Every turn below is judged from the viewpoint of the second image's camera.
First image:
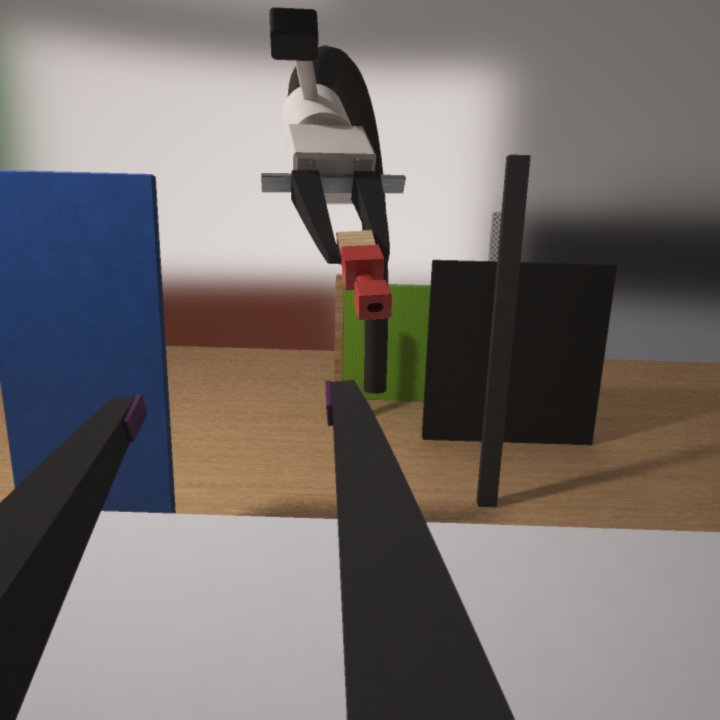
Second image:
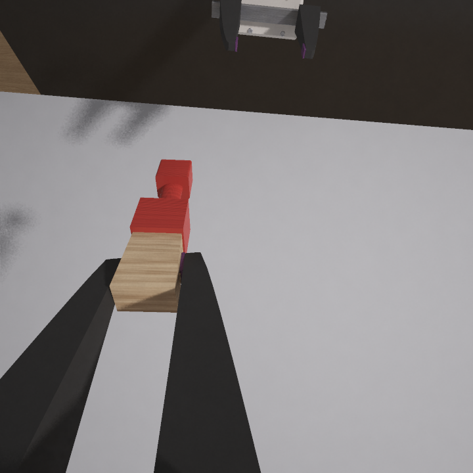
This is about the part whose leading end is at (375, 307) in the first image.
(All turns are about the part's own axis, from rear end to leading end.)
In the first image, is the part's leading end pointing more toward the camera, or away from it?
toward
